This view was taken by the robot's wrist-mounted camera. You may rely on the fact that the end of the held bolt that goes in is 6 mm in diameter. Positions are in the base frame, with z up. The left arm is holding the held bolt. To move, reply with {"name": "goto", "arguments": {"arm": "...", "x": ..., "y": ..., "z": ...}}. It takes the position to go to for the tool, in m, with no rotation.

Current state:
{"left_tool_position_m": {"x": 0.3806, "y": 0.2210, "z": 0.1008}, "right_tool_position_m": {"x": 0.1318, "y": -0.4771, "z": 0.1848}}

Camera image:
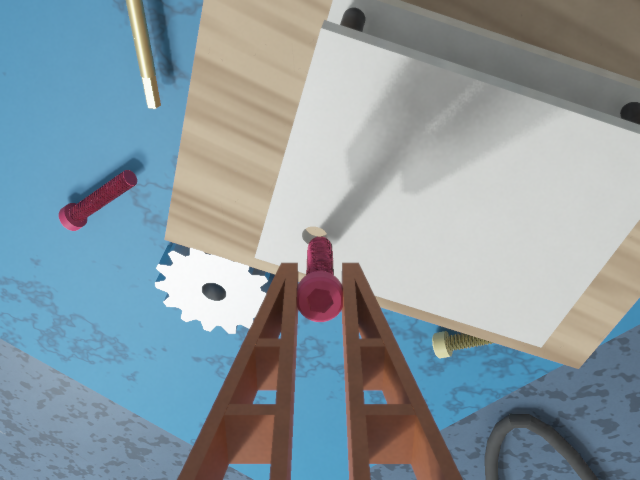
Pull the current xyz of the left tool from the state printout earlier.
{"x": 0.3806, "y": 0.2210, "z": 0.1008}
